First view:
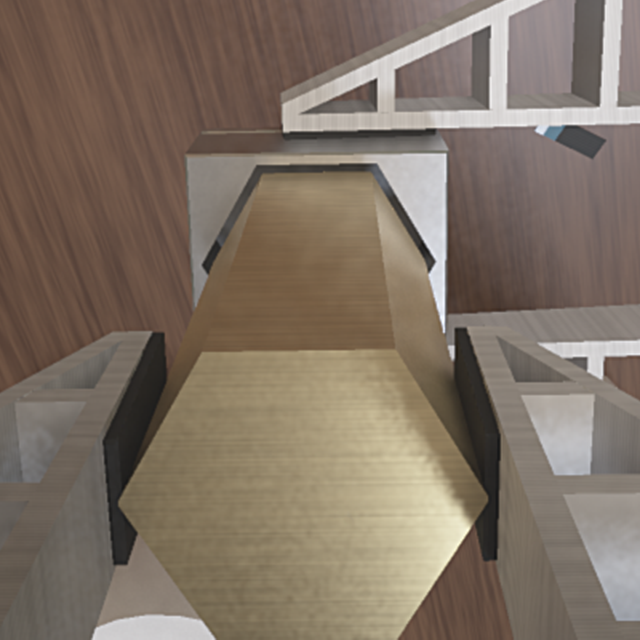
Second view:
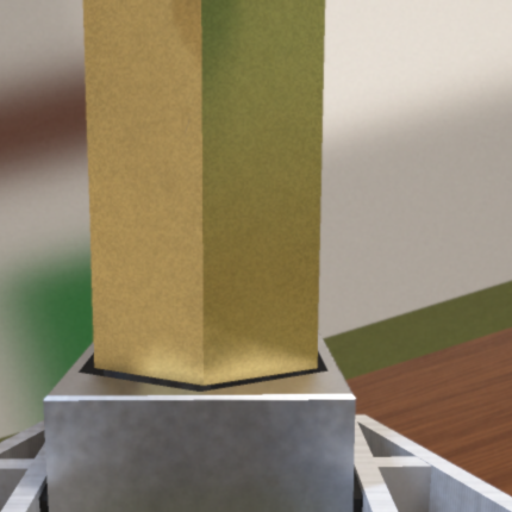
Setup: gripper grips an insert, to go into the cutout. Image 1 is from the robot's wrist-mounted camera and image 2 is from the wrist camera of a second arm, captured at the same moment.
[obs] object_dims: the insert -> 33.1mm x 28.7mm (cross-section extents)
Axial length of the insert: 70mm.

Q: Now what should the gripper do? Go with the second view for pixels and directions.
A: It's lined up and straight, so guide it straight in.
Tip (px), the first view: (318, 262)
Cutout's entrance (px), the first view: (318, 263)
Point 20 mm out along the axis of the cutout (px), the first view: (316, 308)
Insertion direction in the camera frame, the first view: [0.00, -0.25, 0.97]
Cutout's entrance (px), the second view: (205, 354)
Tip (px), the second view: (208, 353)
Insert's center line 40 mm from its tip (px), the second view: (206, 53)
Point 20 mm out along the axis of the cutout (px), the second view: (204, 210)
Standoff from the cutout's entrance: 0.3 mm
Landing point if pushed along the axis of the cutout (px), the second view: (208, 354)
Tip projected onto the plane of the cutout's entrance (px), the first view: (318, 261)
